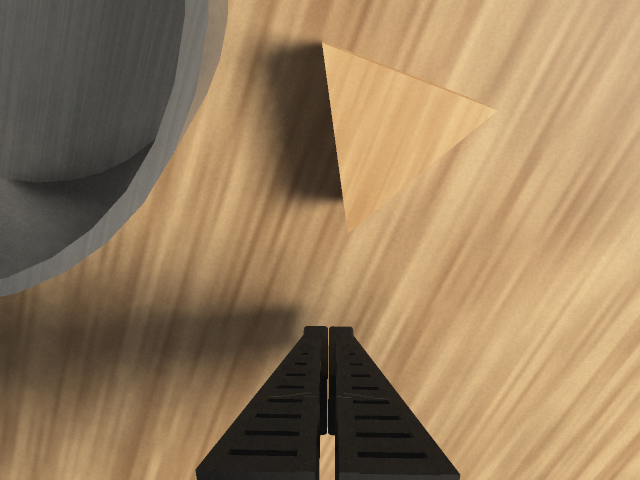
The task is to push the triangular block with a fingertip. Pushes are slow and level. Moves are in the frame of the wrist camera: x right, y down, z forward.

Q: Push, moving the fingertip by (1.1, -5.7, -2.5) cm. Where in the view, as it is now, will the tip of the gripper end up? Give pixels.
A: (376, 141)

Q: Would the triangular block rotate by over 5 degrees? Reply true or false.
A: true

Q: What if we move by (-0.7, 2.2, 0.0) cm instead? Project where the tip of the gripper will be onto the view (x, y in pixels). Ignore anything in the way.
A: (305, 431)

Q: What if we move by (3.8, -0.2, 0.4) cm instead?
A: (453, 346)
